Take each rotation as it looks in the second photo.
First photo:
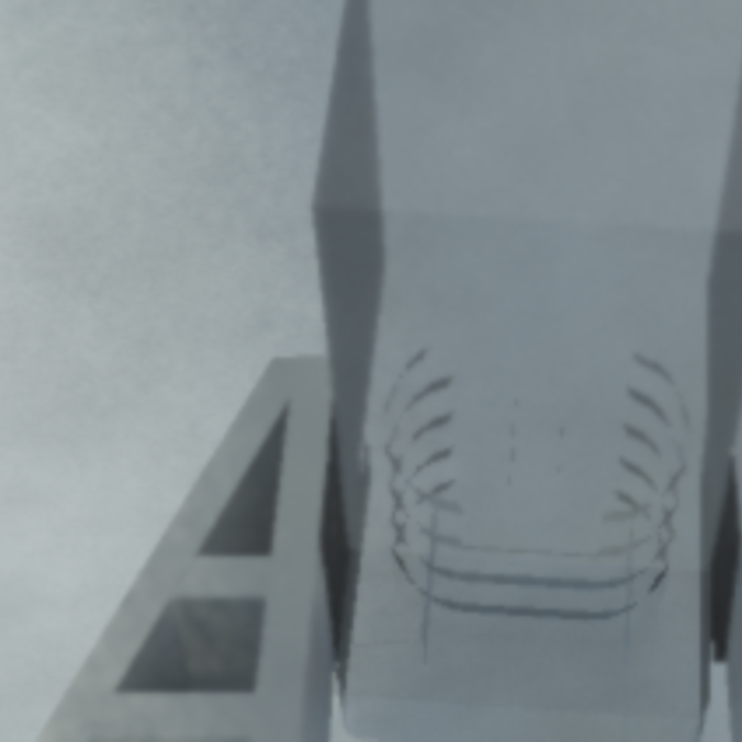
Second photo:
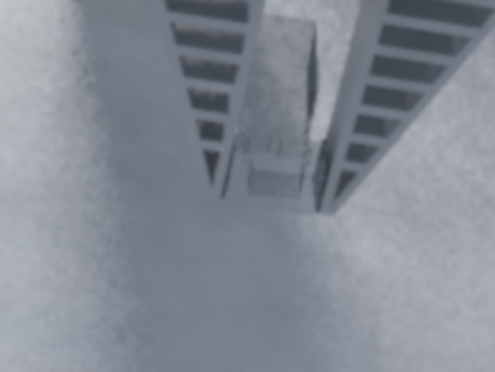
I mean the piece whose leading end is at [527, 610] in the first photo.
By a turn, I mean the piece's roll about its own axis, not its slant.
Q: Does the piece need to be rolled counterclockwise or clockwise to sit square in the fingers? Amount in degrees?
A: Clockwise, 3.3°
